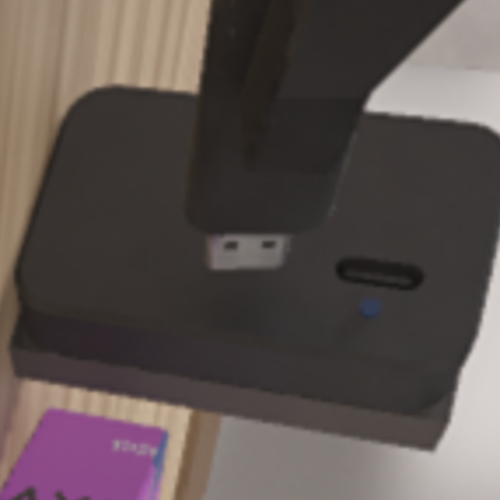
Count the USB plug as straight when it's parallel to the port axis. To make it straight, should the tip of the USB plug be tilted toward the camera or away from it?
The tip should be tilted 10° away from the camera.
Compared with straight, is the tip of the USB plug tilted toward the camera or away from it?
The tip is tilted 10° toward the camera.
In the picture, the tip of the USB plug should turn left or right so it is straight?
right
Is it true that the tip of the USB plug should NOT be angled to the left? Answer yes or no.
yes
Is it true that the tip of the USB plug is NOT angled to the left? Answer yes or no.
no
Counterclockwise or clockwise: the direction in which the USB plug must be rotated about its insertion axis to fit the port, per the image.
clockwise
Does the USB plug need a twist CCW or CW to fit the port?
It needs a 15° twist CW.
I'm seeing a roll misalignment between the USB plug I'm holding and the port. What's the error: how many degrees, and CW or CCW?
15° CCW
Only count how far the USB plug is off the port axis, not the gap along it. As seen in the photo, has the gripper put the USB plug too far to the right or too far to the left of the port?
It has put it too far to the left.
